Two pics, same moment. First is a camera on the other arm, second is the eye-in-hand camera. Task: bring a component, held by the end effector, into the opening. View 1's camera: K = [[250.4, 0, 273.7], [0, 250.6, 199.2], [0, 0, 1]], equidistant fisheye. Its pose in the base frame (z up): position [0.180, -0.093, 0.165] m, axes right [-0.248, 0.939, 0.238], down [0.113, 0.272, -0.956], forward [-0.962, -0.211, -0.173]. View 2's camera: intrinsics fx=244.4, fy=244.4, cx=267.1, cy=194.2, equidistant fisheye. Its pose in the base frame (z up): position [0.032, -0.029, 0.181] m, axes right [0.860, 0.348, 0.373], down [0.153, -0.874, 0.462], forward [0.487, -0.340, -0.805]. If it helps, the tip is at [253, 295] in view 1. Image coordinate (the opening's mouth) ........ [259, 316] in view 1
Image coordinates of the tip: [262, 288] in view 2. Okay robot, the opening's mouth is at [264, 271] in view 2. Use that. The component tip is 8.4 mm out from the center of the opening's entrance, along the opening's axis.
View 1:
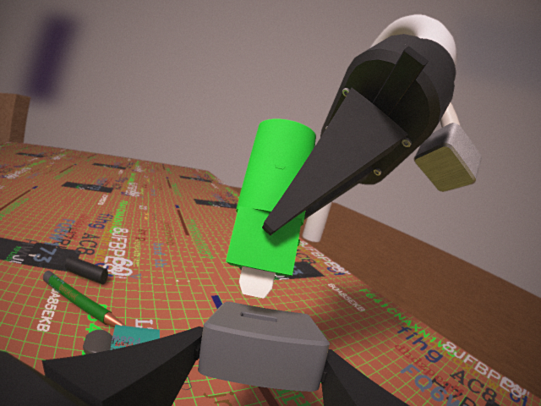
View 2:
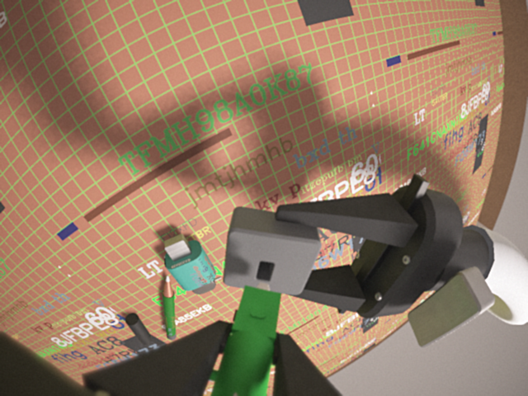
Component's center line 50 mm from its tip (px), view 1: [276, 184]
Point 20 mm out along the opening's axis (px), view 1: [267, 270]
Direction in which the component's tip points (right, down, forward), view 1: [-0.19, 0.92, -0.34]
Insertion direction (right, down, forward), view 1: [-0.16, 0.96, -0.22]
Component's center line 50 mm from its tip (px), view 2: [241, 382]
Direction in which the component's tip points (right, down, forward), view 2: [0.14, -0.45, 0.88]
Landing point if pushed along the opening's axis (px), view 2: [263, 276]
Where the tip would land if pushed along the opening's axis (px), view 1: [250, 315]
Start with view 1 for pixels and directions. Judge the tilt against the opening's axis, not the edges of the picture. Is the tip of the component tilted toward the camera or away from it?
toward
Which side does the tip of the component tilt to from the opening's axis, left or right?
Left
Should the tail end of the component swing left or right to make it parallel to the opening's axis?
Left
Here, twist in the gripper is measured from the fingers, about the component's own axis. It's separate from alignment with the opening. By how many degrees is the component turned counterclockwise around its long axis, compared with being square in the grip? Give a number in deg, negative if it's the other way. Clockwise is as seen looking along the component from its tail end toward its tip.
-1
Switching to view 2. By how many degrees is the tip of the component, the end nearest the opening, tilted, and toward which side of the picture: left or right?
7° to the right
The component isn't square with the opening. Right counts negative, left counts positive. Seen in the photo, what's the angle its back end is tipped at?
7°
